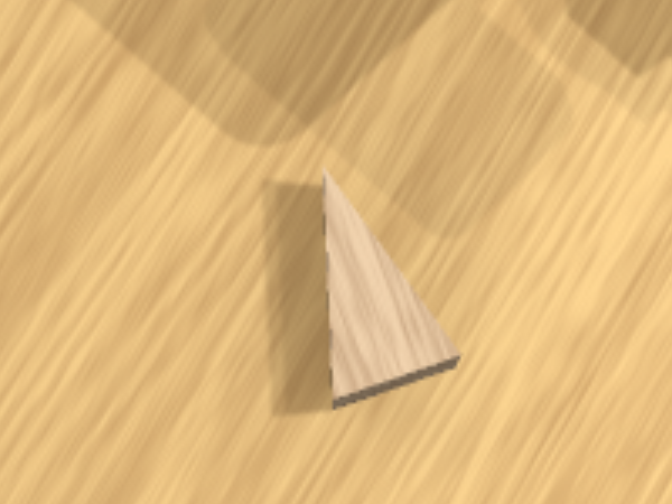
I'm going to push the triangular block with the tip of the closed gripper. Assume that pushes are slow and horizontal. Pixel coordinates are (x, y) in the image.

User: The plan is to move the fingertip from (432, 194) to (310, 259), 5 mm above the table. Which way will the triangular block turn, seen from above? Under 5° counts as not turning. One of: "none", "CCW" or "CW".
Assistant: CCW
